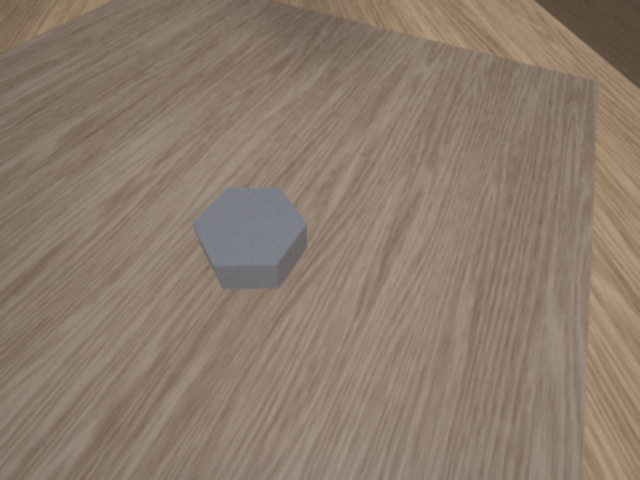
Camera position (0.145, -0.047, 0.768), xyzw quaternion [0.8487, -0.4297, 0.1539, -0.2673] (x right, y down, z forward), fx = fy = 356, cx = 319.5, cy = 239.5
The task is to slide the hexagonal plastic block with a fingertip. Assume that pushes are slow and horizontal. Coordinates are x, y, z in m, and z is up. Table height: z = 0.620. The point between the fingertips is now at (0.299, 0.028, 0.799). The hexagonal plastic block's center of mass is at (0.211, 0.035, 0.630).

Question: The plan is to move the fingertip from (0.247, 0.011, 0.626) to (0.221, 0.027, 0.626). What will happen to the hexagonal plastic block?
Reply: It slides along with almost no turn.
